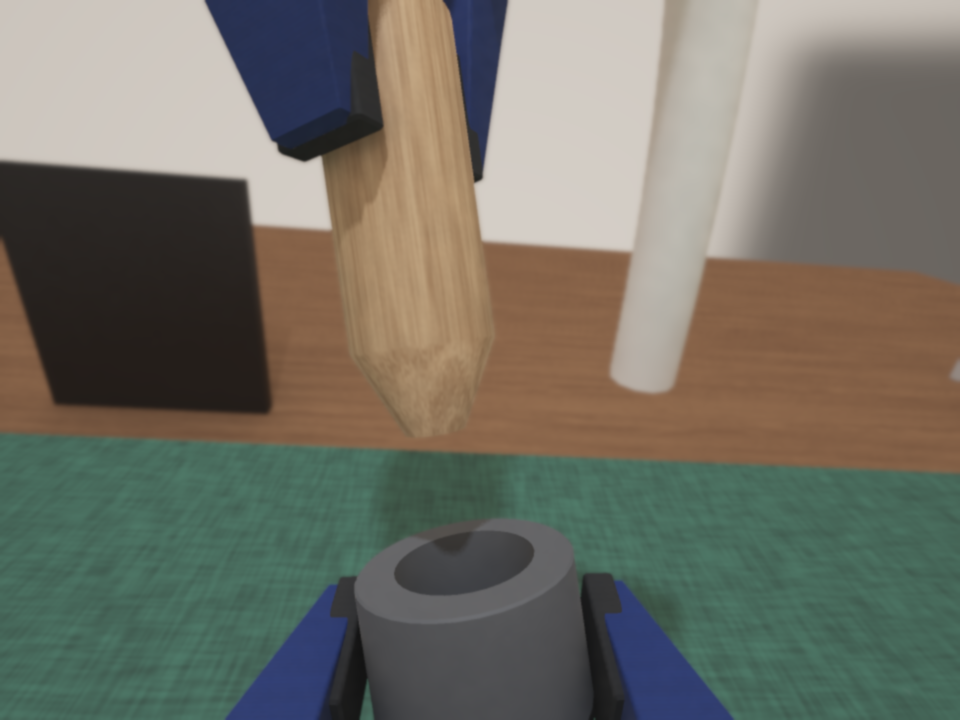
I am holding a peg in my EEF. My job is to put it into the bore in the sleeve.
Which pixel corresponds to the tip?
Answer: (435, 431)
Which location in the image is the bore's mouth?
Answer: (464, 558)
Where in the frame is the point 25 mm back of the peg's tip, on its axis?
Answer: (415, 287)
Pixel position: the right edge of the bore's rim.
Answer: (532, 545)
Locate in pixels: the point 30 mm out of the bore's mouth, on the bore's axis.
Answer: (440, 393)
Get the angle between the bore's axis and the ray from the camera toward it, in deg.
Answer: 67°
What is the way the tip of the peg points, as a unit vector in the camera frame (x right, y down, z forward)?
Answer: [0.14, 0.99, 0.02]
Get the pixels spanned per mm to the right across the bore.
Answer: 5.6
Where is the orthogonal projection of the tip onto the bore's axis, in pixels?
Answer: (445, 427)
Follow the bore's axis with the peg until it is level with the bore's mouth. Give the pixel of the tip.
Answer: (455, 565)
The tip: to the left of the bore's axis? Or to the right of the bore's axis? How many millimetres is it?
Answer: left, 1.7 mm
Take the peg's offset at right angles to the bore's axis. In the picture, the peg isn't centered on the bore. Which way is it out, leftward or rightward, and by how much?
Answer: Leftward, 1.7 mm
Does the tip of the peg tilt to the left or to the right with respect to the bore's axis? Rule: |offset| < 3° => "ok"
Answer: ok
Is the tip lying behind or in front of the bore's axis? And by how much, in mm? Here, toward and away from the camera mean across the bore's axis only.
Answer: in front, 2.2 mm
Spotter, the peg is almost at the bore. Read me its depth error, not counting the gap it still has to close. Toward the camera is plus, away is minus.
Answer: +2.2 mm
